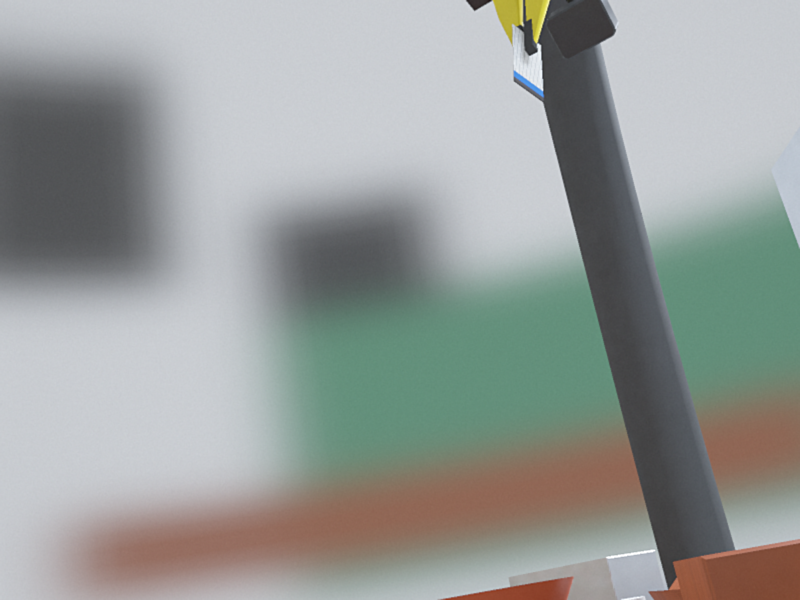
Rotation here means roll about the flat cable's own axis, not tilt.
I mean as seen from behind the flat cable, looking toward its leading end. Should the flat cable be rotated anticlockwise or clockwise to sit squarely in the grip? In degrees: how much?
13 degrees anticlockwise
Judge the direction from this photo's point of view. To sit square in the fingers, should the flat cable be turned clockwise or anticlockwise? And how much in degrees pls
13 degrees clockwise
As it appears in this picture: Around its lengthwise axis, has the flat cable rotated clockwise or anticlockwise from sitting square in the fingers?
Anticlockwise
